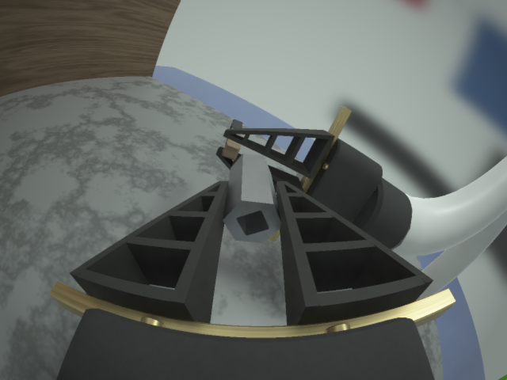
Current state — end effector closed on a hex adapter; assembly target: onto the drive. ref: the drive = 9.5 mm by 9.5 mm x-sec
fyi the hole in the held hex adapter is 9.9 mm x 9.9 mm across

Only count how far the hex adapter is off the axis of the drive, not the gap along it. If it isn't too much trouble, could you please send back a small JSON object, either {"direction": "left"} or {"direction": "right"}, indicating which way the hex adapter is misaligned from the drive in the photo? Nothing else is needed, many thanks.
{"direction": "right"}
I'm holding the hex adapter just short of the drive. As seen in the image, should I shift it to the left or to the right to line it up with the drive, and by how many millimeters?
To the left, 12.4 mm
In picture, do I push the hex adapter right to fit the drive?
No
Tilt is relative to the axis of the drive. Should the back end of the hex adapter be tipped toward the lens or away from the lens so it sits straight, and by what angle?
Toward the lens, 4°
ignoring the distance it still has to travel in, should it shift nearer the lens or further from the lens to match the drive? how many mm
nearer the lens, 5.3 mm
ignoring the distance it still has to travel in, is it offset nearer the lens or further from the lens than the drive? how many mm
further from the lens, 5.3 mm
